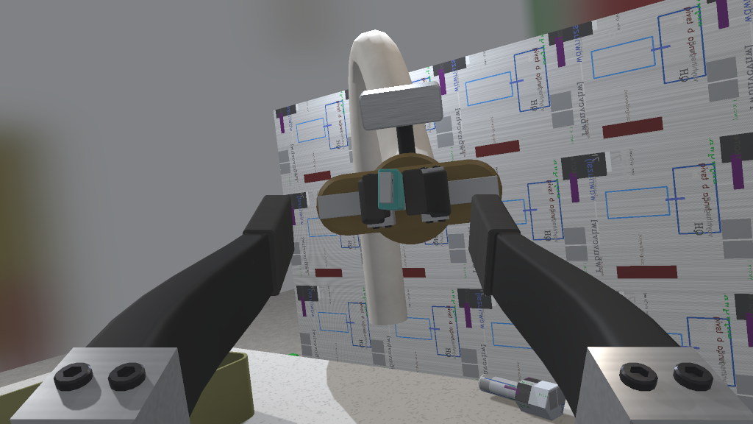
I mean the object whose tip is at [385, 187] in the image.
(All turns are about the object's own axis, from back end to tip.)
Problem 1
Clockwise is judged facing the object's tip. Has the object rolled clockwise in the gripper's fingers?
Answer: yes
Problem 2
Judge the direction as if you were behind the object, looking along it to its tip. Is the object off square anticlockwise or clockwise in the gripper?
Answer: anticlockwise
